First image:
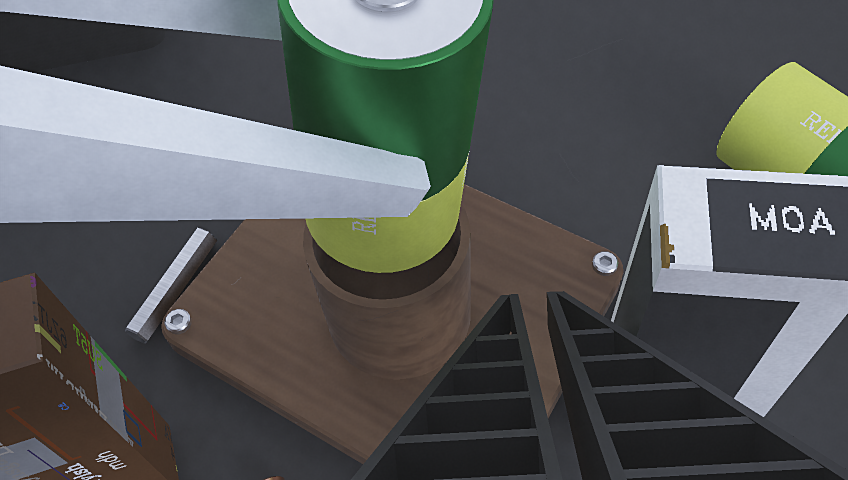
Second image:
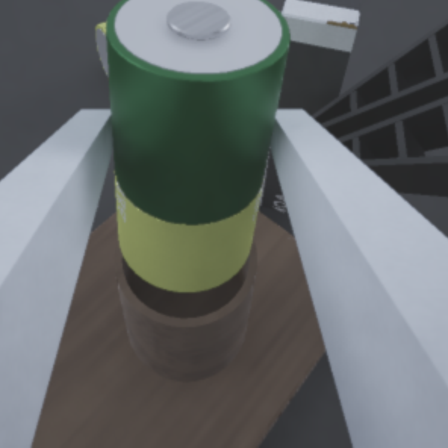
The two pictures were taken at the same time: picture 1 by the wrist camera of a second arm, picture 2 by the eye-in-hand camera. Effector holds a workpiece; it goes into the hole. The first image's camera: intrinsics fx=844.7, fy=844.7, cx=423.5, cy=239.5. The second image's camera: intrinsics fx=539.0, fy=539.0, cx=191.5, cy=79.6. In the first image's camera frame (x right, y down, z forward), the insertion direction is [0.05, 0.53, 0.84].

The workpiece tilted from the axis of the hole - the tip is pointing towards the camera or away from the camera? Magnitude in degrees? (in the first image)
Away, 2°
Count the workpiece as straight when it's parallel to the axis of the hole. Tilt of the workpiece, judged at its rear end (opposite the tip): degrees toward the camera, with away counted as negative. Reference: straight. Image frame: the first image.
2°
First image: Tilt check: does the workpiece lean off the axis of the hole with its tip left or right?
Left
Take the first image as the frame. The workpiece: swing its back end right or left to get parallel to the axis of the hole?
Left
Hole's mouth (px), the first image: [386, 233]
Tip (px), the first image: [382, 205]
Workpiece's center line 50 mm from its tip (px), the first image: [385, 37]
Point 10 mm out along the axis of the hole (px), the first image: [382, 208]
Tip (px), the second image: [185, 231]
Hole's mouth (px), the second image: [185, 254]
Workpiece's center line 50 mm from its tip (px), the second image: [195, 71]
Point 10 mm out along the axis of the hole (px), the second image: [185, 234]
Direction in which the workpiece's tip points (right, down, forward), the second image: [-0.05, 0.79, 0.62]
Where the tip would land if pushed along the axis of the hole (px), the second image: [185, 254]
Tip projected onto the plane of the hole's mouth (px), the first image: [386, 233]
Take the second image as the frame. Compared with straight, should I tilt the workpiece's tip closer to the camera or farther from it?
Farther from the camera.
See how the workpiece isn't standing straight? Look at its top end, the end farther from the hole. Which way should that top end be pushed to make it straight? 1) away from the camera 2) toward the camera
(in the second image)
2
